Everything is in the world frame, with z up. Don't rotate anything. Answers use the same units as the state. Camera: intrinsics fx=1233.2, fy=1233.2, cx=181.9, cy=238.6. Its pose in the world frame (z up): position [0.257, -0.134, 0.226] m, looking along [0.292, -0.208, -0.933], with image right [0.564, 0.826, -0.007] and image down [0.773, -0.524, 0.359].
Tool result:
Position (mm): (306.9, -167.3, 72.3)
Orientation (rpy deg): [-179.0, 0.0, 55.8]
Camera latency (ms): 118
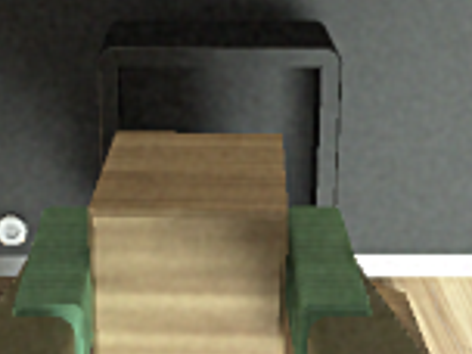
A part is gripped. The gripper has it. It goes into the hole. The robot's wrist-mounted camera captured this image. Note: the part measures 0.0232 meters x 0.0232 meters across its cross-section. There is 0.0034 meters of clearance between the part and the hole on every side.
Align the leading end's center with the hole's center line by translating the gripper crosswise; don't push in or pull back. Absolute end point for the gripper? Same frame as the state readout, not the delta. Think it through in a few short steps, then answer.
Now at (306.9, -167.3, 72.3)
Move by (-1.0, 4.4, 0.0)
x: 306.9 - 1.0 = 305.9
y: -167.3 + 4.4 = -162.9
z: 72.3 + 0.0 = 72.3
Answer: (305.9, -162.9, 72.3)
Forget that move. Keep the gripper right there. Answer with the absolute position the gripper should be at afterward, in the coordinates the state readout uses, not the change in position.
(306.9, -167.3, 72.3)
